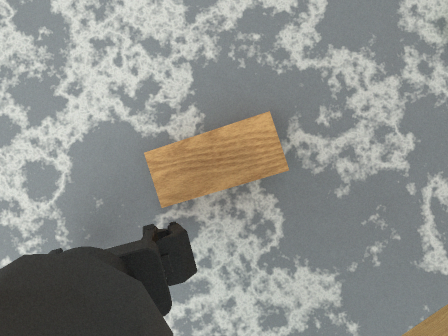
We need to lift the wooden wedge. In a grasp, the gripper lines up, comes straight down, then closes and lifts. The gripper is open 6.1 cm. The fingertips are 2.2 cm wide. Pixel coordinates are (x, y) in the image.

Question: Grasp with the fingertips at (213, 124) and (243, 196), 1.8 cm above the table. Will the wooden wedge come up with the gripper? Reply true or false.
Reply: true
